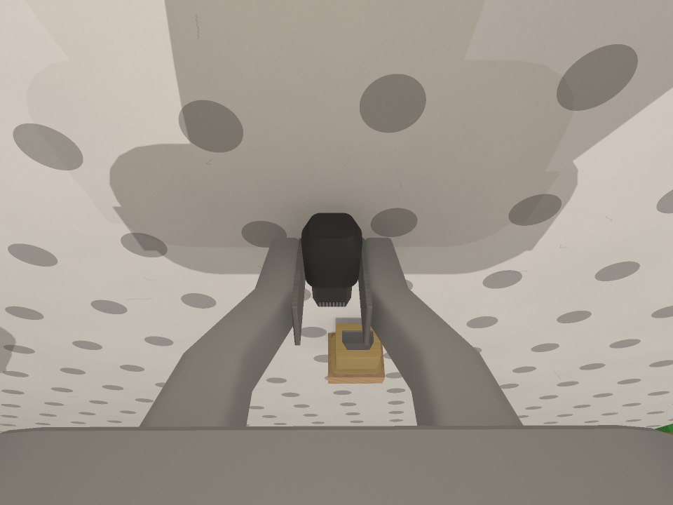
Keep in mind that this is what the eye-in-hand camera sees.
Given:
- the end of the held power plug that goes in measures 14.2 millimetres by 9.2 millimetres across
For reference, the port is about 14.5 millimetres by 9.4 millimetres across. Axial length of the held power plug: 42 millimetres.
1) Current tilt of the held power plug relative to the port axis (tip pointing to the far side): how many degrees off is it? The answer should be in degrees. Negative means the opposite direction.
0
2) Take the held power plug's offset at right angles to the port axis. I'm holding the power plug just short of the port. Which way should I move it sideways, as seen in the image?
Right.
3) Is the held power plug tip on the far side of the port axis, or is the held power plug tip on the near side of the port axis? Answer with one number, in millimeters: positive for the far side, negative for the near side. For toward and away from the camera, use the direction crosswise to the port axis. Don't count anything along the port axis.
0.9
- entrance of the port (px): (357, 339)
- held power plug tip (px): (331, 295)
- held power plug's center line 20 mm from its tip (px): (331, 267)
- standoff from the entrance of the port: 39.6 mm
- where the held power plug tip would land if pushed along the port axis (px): (331, 335)
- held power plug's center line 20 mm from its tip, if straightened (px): (331, 267)
